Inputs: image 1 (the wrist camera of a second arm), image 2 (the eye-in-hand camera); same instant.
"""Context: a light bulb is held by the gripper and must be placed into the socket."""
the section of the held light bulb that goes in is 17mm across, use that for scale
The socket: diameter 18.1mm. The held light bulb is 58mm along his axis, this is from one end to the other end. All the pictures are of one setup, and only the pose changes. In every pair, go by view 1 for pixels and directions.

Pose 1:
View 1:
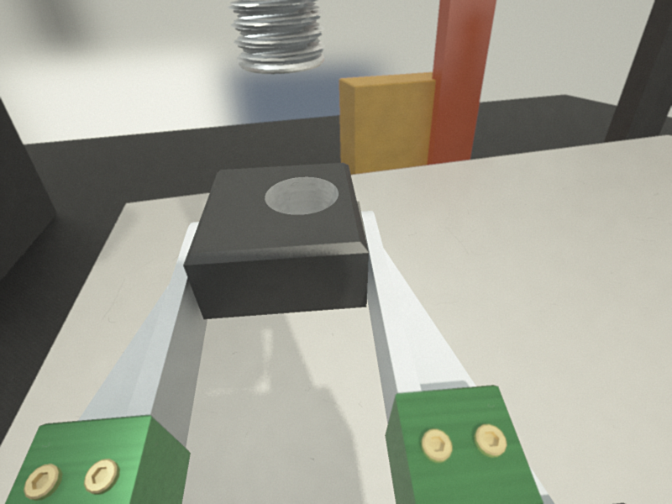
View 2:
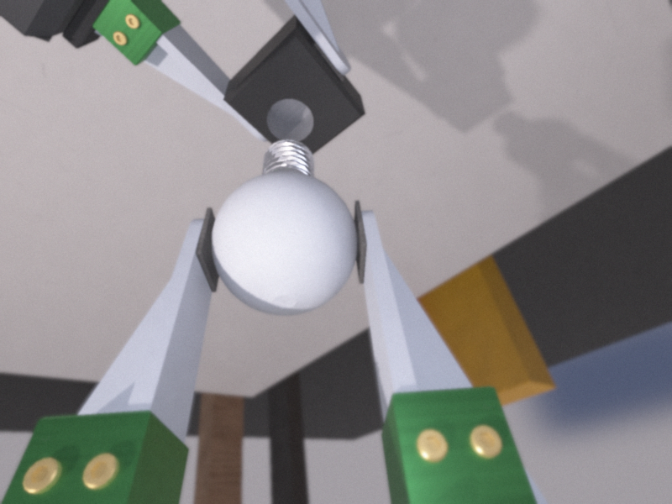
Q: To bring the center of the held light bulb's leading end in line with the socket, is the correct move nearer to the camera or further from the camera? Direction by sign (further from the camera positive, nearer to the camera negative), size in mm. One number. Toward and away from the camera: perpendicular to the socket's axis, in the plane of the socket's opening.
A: 1.2
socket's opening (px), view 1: [301, 194]
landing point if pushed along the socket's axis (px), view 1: [296, 197]
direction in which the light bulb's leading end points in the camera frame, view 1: [0.03, 0.77, 0.63]

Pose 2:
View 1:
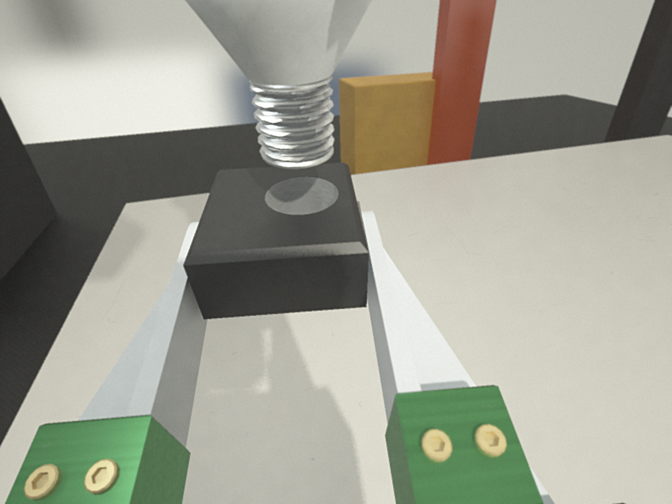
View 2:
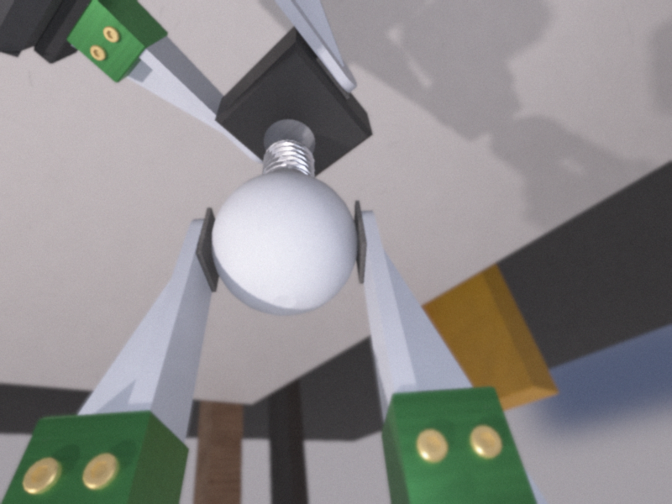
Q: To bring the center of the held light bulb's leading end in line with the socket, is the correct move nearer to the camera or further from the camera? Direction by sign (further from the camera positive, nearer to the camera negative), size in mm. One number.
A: 0.0
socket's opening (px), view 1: [301, 194]
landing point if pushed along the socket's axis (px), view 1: [301, 194]
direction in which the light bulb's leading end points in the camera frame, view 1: [0.03, 0.77, 0.63]
